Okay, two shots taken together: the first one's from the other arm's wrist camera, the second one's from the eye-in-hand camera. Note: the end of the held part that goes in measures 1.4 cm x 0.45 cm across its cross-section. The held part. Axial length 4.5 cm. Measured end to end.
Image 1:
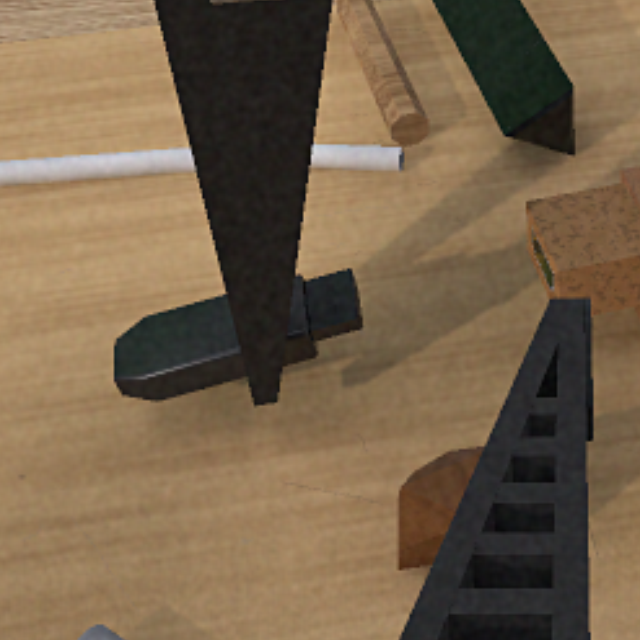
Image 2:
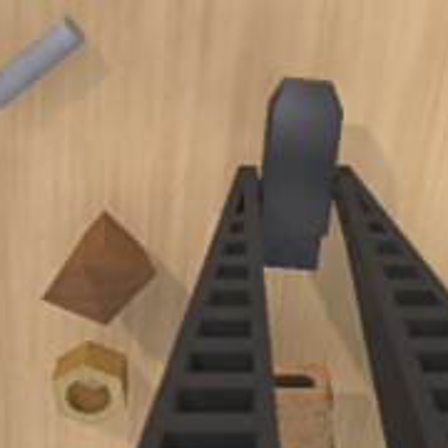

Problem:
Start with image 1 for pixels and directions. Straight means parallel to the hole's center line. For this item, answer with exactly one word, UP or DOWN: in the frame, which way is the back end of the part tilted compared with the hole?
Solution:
DOWN
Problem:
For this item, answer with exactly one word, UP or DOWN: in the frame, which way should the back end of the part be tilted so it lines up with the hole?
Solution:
UP
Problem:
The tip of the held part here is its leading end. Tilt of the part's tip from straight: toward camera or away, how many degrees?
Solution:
Toward, 11°
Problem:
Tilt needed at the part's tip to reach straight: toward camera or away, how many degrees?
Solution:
Away, 11°
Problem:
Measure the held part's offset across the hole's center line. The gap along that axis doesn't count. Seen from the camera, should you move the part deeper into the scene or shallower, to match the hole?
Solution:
Deeper
